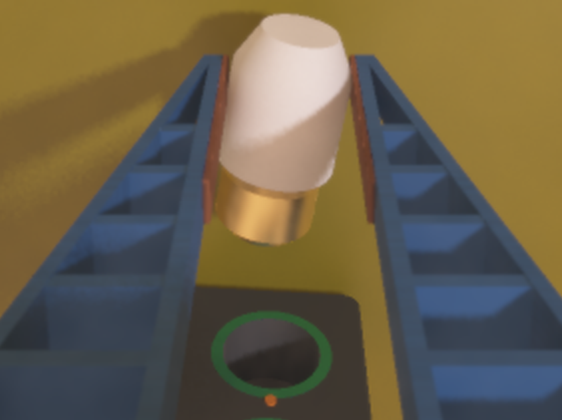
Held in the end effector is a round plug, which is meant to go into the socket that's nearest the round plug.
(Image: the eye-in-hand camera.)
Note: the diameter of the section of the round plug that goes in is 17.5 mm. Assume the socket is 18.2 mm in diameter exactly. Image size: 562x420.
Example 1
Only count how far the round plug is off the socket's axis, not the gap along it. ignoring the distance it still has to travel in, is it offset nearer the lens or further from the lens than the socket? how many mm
further from the lens, 1.7 mm
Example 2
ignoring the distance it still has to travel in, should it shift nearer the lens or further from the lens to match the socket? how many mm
nearer the lens, 1.7 mm
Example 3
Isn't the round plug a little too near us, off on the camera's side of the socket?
No
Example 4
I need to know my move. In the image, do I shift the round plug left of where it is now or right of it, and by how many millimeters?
Right of it, 3.5 mm
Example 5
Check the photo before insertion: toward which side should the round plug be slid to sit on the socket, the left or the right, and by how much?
The right, 3.5 mm
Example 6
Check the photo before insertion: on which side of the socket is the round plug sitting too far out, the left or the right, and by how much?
The left, 3.5 mm
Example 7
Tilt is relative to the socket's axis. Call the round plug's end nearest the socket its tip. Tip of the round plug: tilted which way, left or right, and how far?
7° to the left
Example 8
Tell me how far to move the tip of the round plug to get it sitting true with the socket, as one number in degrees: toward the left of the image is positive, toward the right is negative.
-7°
